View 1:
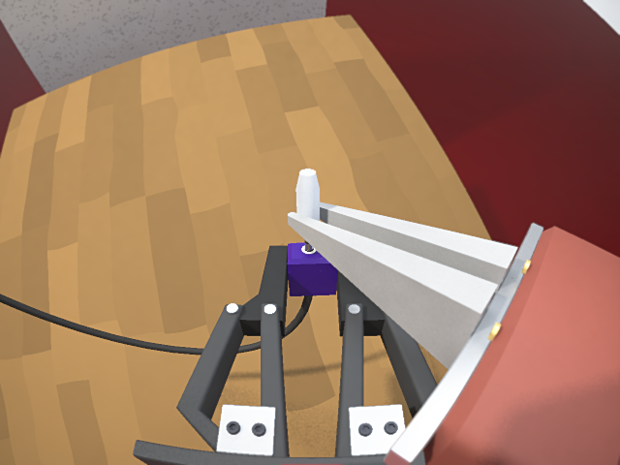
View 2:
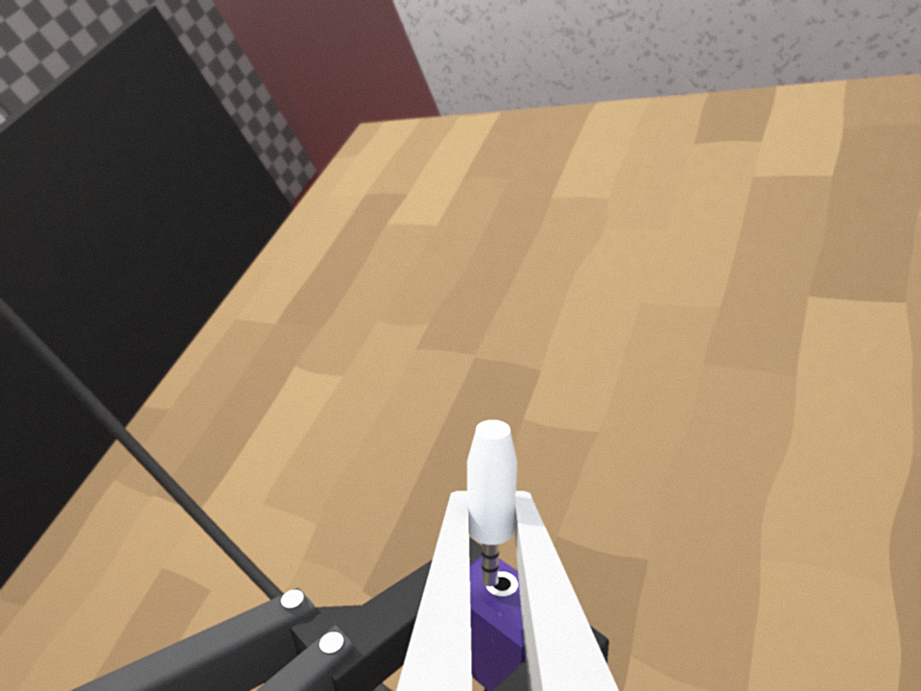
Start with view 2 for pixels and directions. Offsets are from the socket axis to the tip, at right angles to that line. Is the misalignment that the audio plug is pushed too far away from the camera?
No
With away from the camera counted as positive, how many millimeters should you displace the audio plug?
2.5 mm
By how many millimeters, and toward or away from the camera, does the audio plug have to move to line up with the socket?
2.5 mm away from the camera.
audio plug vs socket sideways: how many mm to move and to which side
2.5 mm, right
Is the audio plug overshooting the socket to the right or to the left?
left
